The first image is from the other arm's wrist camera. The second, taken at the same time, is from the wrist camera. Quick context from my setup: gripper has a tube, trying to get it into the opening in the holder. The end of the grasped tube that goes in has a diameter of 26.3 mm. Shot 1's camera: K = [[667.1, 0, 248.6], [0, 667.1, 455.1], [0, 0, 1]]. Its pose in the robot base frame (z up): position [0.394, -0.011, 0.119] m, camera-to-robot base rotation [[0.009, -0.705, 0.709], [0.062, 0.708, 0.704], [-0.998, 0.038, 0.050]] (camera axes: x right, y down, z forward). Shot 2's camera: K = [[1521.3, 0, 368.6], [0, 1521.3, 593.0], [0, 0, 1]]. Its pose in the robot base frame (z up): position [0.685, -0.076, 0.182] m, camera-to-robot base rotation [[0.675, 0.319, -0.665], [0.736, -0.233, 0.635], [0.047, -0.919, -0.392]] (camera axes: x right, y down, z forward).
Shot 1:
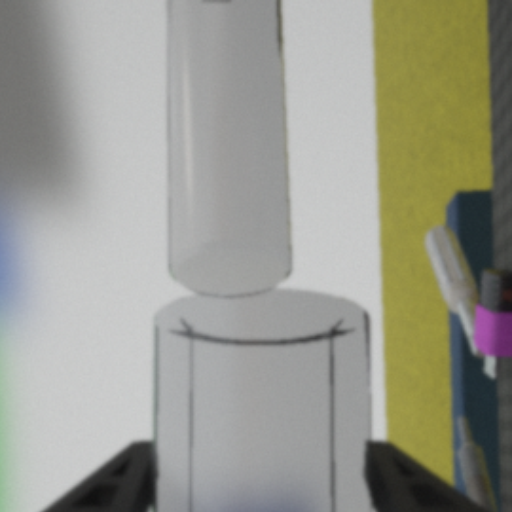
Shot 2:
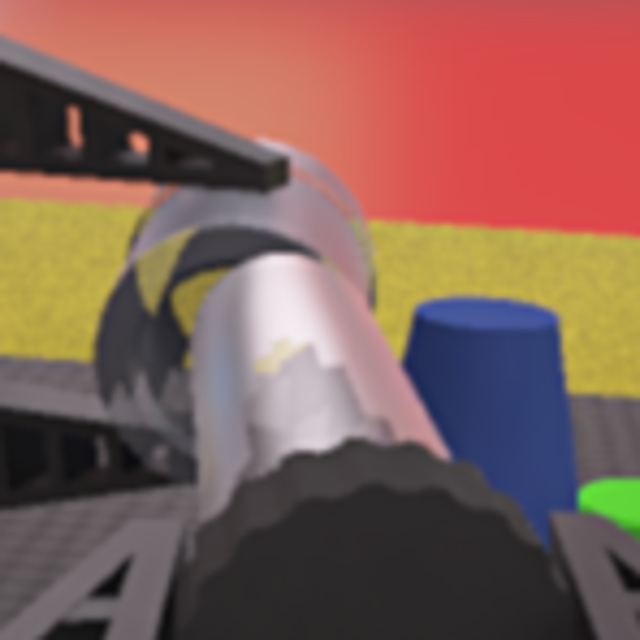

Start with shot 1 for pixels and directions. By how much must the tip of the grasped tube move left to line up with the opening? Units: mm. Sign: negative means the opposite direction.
-6
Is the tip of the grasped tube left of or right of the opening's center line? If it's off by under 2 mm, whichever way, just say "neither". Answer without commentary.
Left
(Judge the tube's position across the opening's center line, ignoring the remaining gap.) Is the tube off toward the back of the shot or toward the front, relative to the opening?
Toward the back
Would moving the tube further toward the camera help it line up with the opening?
Yes
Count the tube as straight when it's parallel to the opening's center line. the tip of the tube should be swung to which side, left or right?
left
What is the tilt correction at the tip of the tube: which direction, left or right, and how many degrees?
Left, 2°
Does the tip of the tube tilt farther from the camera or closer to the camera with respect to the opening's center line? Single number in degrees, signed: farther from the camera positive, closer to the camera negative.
-6
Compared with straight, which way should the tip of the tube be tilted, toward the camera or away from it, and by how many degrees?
Away from the camera, 6°
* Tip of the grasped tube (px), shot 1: [230, 274]
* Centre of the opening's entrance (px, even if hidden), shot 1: [261, 321]
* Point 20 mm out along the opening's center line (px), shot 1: [261, 223]
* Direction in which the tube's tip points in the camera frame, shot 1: [0.03, 0.99, -0.17]
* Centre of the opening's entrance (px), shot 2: [234, 365]
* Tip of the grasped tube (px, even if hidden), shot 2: [283, 346]
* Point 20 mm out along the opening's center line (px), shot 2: [226, 407]
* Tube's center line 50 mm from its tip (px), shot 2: [315, 456]
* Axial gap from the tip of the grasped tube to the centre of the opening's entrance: 12 mm
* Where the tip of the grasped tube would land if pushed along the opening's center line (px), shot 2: [285, 323]
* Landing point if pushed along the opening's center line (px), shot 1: [230, 331]
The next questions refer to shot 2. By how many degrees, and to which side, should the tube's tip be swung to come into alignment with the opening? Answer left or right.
5 degrees, right
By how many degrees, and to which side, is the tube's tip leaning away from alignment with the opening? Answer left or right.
5 degrees, left
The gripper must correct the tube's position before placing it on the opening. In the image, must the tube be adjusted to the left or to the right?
To the left
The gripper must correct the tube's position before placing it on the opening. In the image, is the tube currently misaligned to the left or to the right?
To the right
